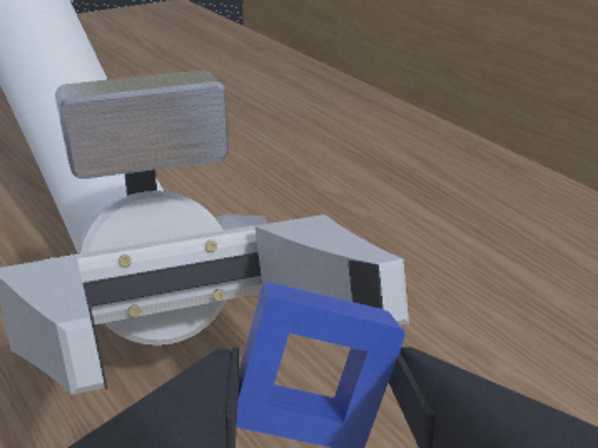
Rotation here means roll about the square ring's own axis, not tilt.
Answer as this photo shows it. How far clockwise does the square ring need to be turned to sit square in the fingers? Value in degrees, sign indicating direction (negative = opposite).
-15
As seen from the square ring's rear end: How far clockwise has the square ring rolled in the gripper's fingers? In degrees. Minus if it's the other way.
+15
